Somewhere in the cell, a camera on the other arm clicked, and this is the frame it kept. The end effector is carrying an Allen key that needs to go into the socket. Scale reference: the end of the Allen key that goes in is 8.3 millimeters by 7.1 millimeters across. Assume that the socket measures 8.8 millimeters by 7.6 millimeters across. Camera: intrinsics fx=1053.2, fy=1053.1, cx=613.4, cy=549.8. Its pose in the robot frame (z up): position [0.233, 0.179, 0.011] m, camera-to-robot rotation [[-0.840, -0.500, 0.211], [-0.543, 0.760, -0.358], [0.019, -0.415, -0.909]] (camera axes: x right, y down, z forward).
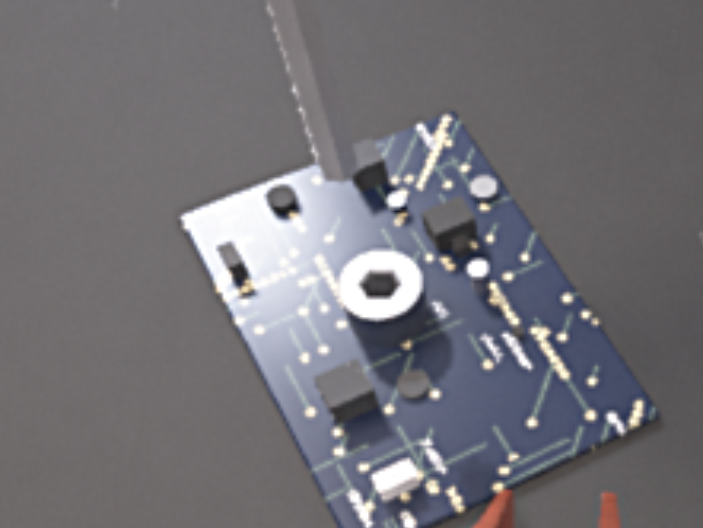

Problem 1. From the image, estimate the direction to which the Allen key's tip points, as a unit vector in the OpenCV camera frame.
[-0.02, 0.42, 0.91]
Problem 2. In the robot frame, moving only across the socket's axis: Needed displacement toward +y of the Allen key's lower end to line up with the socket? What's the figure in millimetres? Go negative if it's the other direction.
1.9
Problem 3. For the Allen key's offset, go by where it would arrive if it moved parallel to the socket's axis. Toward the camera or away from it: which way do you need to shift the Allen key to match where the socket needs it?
Toward
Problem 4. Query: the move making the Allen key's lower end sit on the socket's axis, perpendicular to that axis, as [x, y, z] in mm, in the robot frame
[-4.8, 1.9, 0.0]
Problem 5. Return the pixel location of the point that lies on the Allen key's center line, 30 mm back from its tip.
(301, 38)
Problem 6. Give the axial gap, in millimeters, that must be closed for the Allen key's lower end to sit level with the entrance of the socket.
29.3 mm
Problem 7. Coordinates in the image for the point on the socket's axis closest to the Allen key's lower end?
(352, 186)
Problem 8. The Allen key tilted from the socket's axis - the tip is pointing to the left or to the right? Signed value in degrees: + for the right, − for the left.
0
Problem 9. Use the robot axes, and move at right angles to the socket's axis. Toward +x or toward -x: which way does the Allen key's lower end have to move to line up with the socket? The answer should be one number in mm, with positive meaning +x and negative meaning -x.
-4.8
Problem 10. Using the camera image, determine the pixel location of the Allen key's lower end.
(339, 169)
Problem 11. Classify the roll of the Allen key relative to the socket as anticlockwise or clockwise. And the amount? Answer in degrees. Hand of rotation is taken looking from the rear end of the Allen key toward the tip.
clockwise, 7 deg
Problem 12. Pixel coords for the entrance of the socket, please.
(380, 283)
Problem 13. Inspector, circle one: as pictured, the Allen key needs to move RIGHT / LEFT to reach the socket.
Right
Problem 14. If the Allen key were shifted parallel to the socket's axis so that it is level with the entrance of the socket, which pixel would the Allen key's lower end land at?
(368, 268)
